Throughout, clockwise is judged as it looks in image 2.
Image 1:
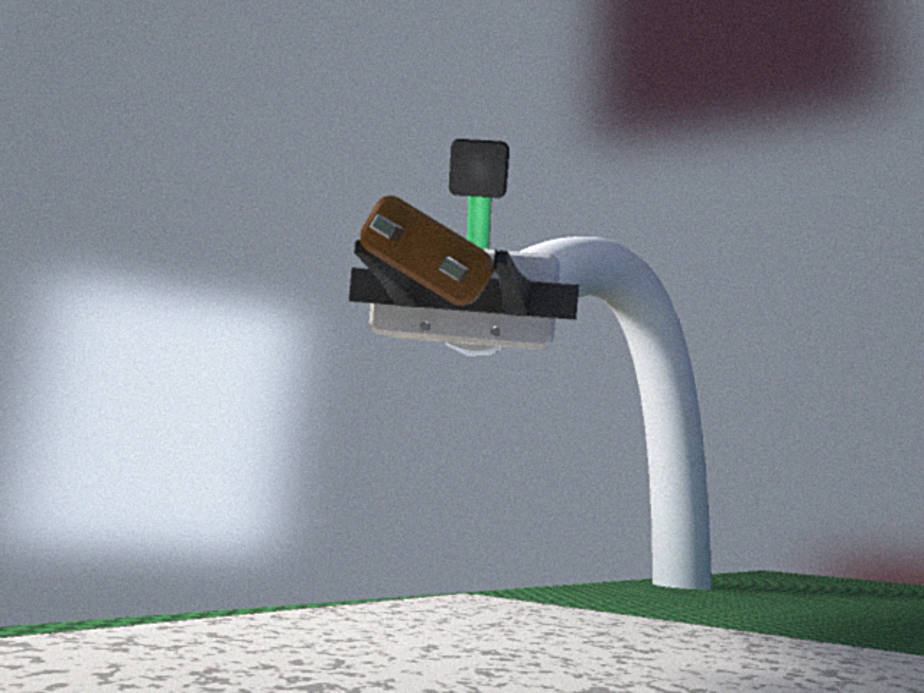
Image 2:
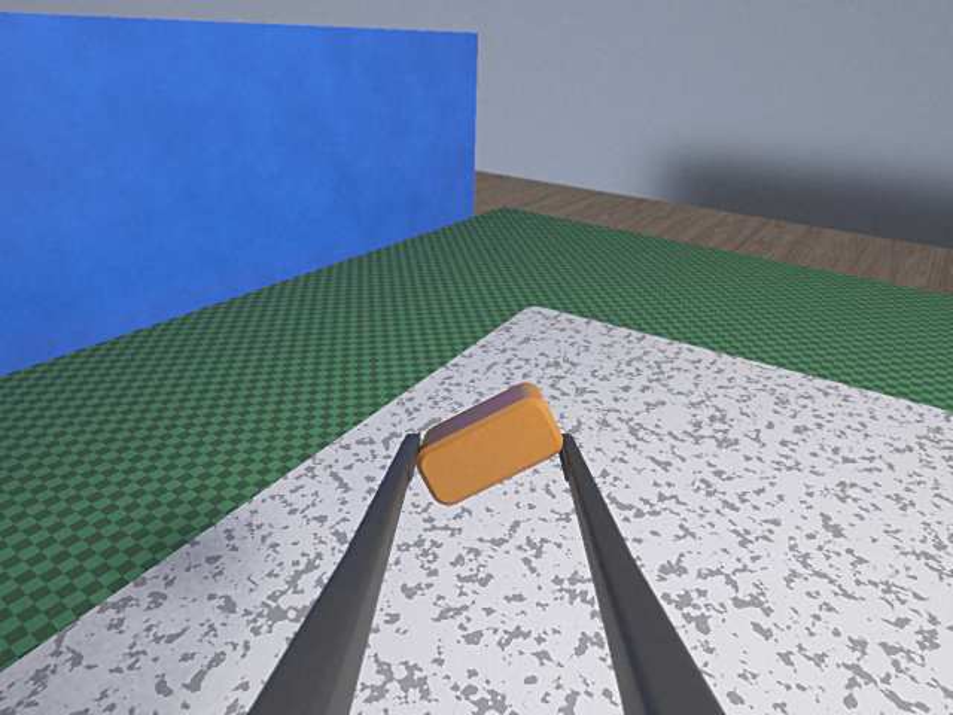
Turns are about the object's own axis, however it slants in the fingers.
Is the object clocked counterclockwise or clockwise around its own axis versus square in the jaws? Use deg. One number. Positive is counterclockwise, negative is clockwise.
27
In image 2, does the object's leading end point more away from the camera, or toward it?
Away
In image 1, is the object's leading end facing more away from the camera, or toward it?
Toward
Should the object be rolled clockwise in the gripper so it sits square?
Yes
